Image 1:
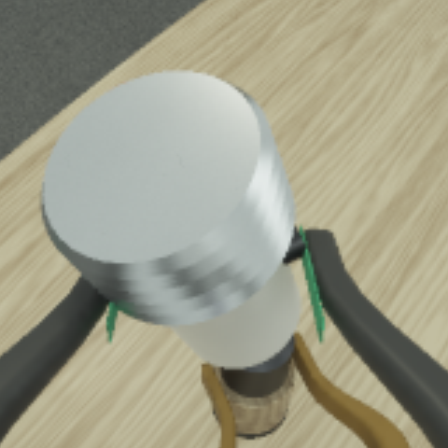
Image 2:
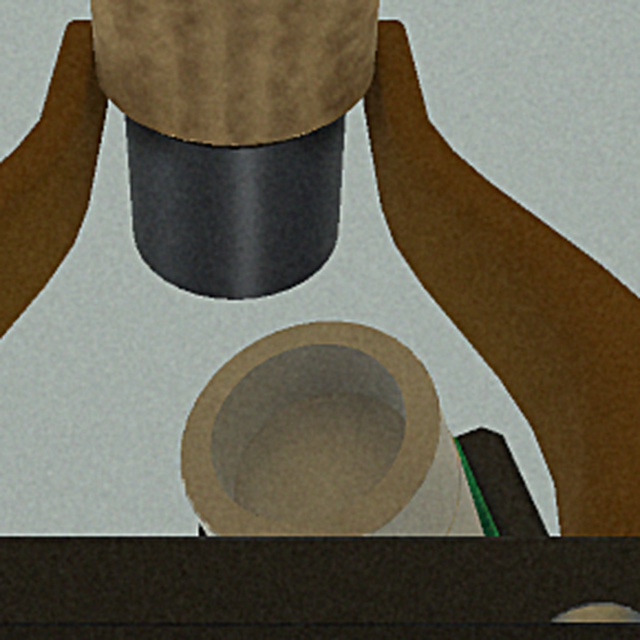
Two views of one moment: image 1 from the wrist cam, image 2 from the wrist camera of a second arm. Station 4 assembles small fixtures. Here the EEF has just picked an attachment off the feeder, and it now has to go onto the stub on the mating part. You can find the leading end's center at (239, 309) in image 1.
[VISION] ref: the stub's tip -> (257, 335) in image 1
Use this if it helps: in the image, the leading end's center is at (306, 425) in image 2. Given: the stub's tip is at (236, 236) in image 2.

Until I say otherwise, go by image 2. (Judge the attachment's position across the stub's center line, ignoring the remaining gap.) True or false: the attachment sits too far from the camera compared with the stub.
False
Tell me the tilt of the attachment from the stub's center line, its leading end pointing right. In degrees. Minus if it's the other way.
-17.1
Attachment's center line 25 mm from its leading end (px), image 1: (213, 267)
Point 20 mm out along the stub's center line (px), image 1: (261, 301)
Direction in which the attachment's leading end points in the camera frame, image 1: [0.27, 0.50, 0.82]
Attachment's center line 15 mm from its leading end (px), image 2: (337, 499)
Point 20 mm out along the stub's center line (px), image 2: (236, 360)
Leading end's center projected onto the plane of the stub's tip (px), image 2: (313, 261)
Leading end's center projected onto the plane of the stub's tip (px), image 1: (237, 355)
